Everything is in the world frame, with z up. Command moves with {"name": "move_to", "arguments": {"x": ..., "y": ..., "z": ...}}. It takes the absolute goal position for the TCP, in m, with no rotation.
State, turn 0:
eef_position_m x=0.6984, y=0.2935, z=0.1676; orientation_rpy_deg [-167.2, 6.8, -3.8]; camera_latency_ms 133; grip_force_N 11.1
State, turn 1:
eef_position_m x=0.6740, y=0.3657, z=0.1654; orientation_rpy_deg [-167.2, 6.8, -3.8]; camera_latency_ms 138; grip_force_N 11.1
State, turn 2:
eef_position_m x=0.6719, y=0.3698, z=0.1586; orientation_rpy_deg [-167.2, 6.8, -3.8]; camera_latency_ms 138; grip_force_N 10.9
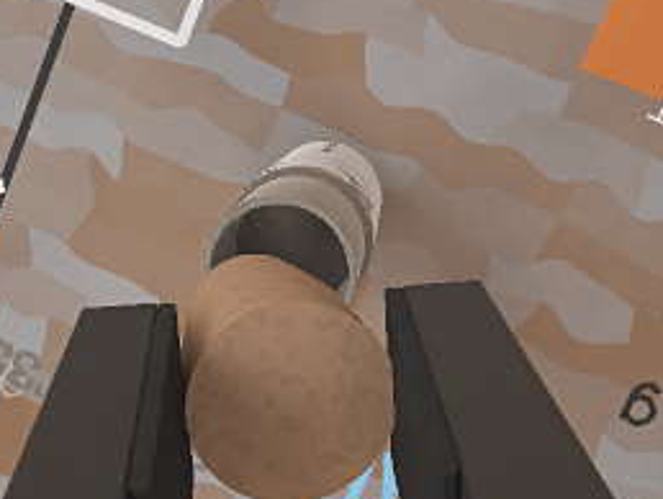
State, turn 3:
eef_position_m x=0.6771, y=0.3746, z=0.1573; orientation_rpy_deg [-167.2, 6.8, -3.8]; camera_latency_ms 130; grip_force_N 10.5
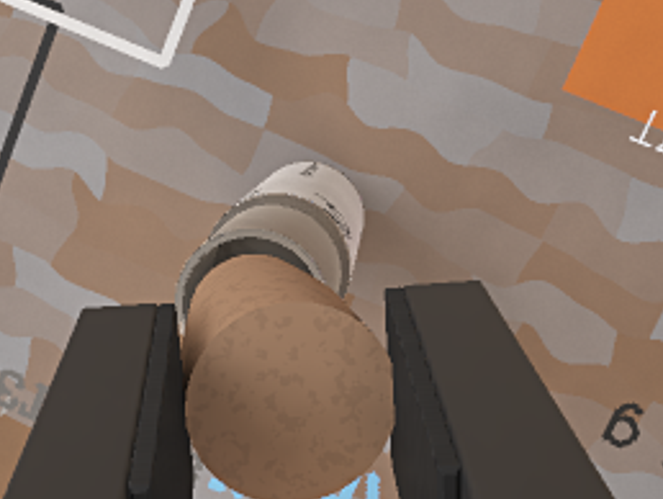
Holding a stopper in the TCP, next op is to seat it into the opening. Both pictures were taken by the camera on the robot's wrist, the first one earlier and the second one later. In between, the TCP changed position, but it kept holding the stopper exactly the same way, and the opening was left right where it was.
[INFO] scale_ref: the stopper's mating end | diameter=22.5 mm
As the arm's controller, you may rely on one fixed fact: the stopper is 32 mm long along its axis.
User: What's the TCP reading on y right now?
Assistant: 0.3746 m
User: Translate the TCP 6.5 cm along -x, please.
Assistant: {"name": "move_to", "arguments": {"x": 0.6121, "y": 0.3746, "z": 0.1573}}
